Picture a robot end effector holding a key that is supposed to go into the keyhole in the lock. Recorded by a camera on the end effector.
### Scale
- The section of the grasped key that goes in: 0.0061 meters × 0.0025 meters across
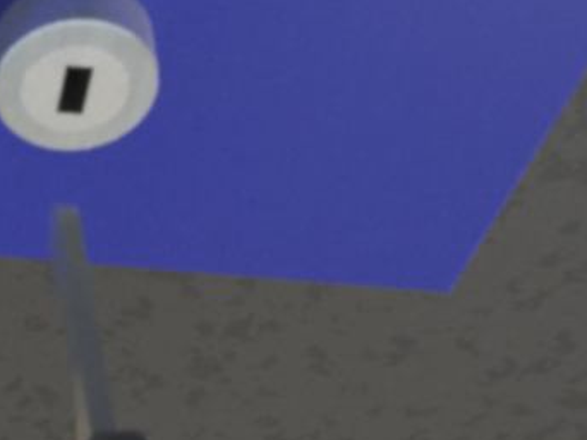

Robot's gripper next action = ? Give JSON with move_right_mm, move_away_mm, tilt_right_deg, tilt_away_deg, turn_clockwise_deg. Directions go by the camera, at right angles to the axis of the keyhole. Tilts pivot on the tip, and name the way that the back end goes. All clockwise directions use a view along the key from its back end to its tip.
{"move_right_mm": 2.5, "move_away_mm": -8.3, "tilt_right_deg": -4, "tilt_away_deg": -5, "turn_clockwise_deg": 1}
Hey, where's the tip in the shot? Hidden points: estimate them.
[60, 209]
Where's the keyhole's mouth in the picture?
[74, 90]
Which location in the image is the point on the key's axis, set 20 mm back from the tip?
[82, 352]
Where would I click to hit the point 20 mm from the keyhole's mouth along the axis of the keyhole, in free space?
[83, 211]
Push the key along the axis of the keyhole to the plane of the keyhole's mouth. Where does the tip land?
[56, 147]
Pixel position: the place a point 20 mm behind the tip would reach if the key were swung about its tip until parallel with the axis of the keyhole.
[68, 343]
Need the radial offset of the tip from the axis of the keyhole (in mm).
8.7
